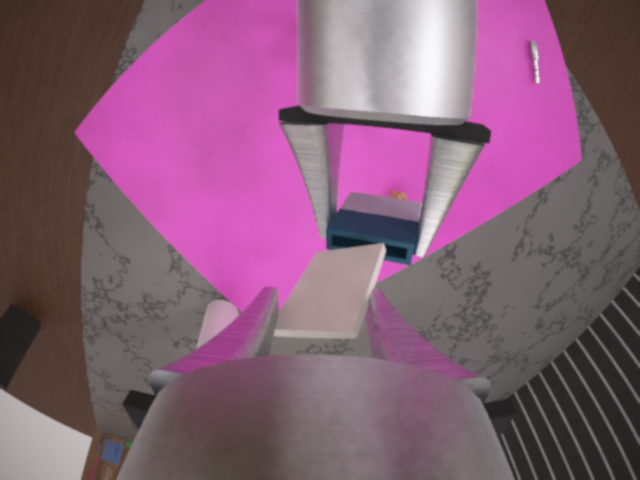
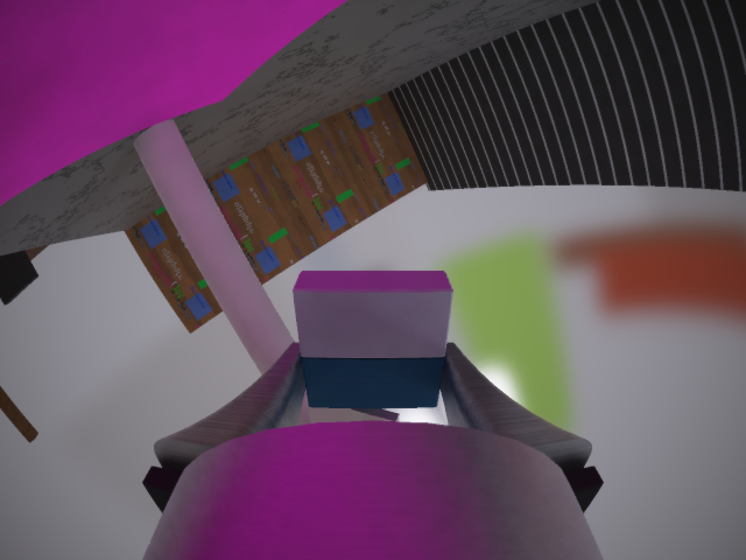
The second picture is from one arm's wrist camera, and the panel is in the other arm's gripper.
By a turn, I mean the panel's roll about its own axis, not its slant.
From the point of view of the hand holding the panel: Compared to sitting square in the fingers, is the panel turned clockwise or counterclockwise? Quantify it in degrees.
counterclockwise, 23°

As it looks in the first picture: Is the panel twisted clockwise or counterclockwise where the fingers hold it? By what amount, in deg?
counterclockwise, 23°

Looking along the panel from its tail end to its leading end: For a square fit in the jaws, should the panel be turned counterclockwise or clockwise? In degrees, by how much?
clockwise, 23°
